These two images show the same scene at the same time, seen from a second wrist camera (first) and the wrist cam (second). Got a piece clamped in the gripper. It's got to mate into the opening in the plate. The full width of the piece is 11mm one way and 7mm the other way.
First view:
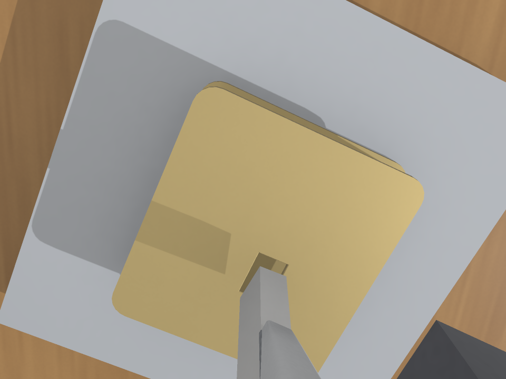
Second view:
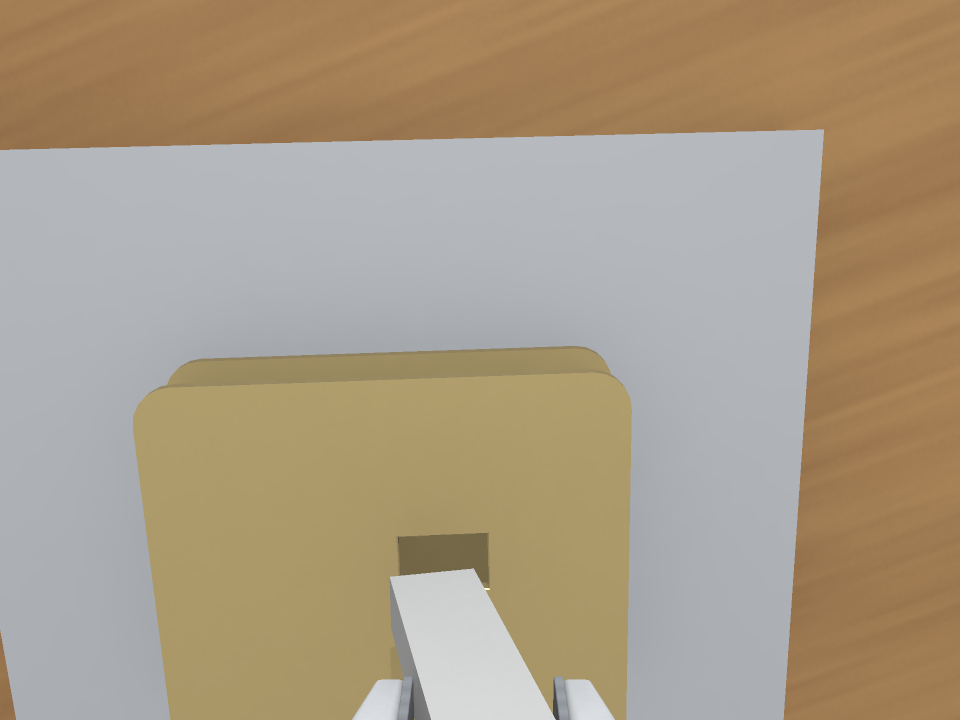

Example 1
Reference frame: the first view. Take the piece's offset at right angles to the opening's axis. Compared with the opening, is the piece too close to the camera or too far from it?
Too close
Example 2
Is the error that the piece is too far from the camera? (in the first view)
No
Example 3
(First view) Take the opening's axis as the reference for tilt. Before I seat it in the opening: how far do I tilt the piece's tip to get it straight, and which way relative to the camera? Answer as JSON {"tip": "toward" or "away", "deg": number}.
{"tip": "away", "deg": 11.0}
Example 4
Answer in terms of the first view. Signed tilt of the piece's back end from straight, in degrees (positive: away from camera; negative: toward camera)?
+11.0°
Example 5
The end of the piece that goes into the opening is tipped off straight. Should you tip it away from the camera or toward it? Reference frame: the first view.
away
